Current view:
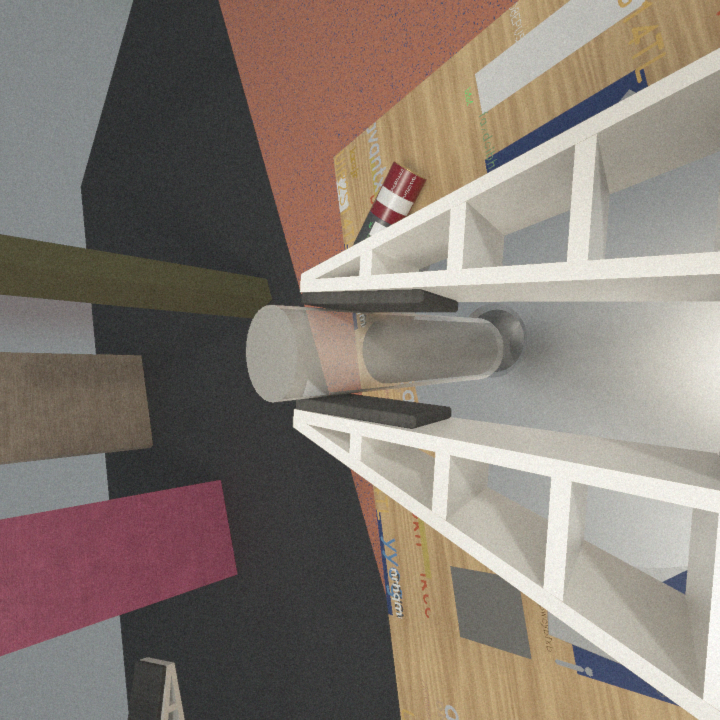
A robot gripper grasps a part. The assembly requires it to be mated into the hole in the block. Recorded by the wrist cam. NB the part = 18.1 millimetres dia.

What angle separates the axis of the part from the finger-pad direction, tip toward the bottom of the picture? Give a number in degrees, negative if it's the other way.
-3
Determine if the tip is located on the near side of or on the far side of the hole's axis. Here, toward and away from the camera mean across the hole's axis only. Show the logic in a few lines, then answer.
Tip at (477, 348), hole at (491, 340)
Gap along the axis ≈ 14.5 mm
Pushed straight in, it lands at (502, 350)
Its miss has a component of 11.9 px to the near side
Scale that way ≈ 2.83 px/mm
Offset = 11.9 / 2.83 = 4.2 mm
Final answer: near side
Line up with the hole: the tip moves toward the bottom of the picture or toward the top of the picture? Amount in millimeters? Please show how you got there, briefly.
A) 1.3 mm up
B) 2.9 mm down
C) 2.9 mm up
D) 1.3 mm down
Tip at (477, 348), hole at (491, 340)
Gap along the axis ≈ 14.5 mm
Pushed straight in, it lands at (502, 350)
Its miss has a component of 9.0 px toward the bottom of the picture
Scale that way ≈ 3.1 px/mm
Offset = 9.0 / 3.1 = 2.9 mm
Final answer: C
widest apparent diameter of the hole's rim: 63 px
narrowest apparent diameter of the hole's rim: 56 px
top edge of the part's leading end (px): (479, 321)
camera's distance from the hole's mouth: 14.7 cm
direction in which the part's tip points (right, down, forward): [0.73, -0.03, 0.68]
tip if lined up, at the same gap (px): (466, 338)
